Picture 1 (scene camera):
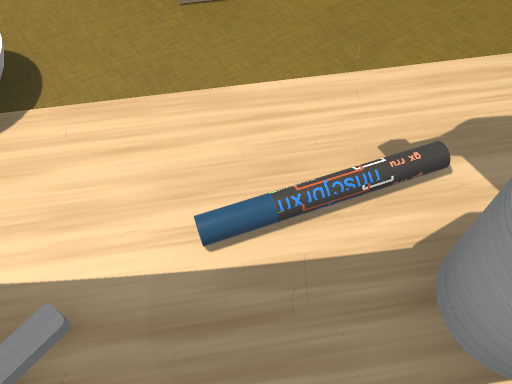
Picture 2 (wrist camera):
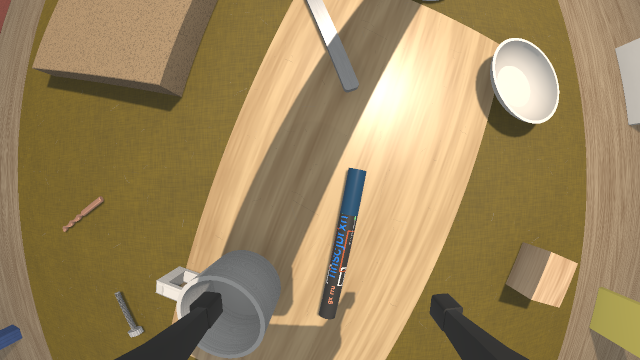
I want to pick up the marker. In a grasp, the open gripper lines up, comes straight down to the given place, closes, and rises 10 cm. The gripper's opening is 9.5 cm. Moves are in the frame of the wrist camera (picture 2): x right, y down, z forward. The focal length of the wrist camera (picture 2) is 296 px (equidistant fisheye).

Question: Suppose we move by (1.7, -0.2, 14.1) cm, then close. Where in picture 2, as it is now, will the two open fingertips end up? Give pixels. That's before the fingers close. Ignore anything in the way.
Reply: (289, 239) and (393, 239)

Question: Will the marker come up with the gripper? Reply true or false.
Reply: true

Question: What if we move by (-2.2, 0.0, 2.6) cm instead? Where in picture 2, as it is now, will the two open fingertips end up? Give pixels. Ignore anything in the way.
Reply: (199, 281) and (373, 288)

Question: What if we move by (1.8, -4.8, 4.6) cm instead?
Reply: (274, 194) and (435, 194)

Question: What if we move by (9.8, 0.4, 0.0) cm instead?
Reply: (432, 309) and (573, 284)
